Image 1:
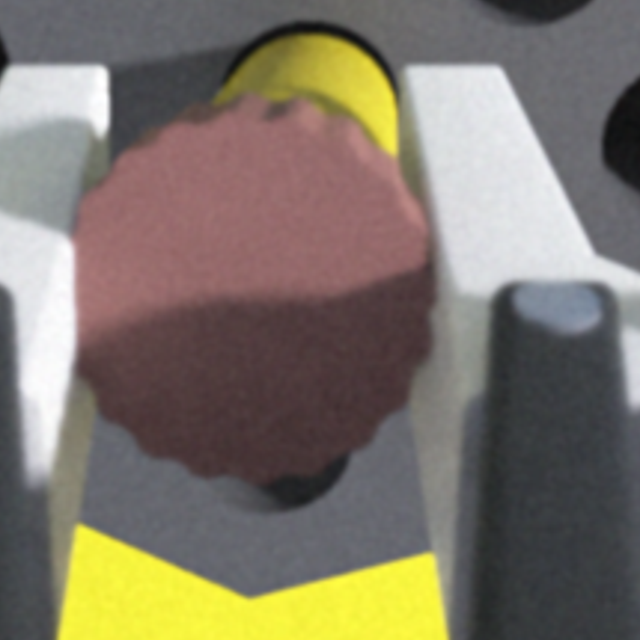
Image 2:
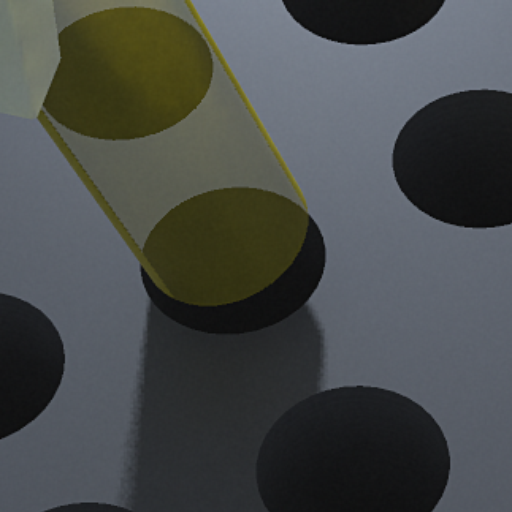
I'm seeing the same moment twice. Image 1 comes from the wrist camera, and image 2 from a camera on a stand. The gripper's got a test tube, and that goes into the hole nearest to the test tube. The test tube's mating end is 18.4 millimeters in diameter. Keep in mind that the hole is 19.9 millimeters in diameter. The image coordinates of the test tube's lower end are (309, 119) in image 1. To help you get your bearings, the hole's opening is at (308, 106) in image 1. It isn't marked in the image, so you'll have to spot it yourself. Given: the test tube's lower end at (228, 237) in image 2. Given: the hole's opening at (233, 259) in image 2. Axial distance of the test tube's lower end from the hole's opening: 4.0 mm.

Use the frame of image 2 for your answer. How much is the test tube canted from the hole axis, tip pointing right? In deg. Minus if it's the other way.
13
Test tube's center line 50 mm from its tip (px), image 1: (278, 208)
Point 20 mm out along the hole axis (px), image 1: (316, 175)
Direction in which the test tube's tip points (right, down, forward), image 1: [0.08, -0.13, 0.99]
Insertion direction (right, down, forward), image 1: [-0.01, -0.34, 0.94]
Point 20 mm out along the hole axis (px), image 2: (208, 141)
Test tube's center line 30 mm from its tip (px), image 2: (118, 67)
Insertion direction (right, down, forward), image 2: [-0.04, 0.53, 0.85]
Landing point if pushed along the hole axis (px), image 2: (233, 259)
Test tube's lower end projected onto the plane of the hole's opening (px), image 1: (308, 106)

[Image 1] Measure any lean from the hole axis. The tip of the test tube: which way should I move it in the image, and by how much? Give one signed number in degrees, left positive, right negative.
4°

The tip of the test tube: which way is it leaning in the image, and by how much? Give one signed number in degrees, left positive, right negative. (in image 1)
-4°
